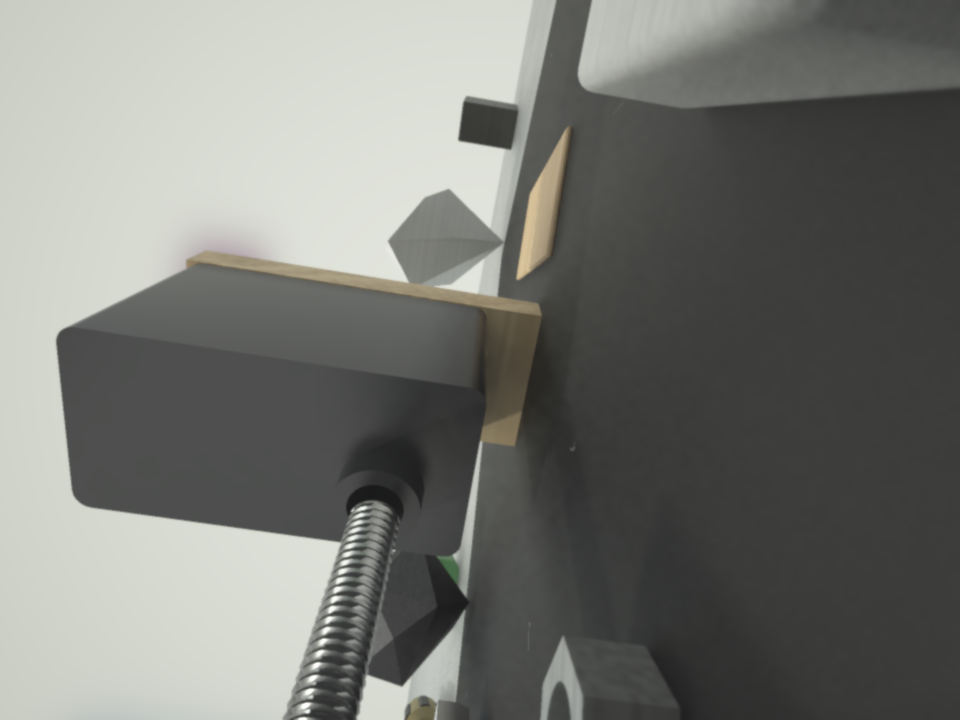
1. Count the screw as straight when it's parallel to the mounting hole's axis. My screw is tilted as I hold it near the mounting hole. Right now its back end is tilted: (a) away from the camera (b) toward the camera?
a
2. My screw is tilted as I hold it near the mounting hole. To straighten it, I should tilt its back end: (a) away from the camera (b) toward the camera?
b
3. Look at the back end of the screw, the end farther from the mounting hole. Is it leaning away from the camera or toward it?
Away
